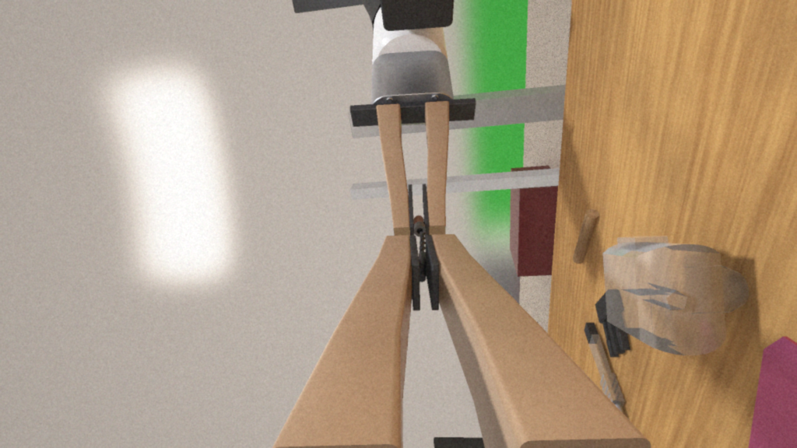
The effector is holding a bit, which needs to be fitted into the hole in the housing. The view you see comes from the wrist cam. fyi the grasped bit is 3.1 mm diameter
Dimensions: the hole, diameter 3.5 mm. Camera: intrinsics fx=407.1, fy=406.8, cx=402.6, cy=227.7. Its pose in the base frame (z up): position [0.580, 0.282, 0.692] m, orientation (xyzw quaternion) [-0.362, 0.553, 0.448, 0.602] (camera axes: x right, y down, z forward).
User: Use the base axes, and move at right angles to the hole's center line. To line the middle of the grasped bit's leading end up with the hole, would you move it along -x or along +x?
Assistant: -x

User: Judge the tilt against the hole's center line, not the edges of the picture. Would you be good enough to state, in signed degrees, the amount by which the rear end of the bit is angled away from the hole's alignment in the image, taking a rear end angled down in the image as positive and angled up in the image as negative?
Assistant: +6°

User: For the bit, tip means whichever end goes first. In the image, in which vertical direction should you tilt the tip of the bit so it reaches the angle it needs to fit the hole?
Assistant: Down

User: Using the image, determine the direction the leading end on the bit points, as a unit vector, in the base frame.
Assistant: [0.57, 0.82, 0.05]

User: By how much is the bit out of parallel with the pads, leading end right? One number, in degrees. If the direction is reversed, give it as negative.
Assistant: 4

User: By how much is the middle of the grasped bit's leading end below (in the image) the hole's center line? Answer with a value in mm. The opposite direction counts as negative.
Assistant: -2.9

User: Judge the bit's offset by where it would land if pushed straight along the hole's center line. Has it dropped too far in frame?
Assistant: No

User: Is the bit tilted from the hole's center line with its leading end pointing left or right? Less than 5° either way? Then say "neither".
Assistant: neither

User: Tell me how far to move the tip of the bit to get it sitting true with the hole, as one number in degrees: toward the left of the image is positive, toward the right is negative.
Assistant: 2°
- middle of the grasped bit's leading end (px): (423, 233)
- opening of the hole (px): (419, 231)
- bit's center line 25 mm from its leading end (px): (422, 248)
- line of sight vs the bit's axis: 16°
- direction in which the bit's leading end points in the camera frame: [0.06, -0.26, 0.96]

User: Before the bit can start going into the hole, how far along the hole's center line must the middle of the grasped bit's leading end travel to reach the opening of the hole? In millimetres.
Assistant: Unclear from nearly end-on: probably 12 to 35 mm. A look from the side would settle it.
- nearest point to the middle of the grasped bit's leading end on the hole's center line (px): (420, 238)
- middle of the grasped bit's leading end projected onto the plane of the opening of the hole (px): (422, 225)
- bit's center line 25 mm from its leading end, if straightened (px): (424, 242)
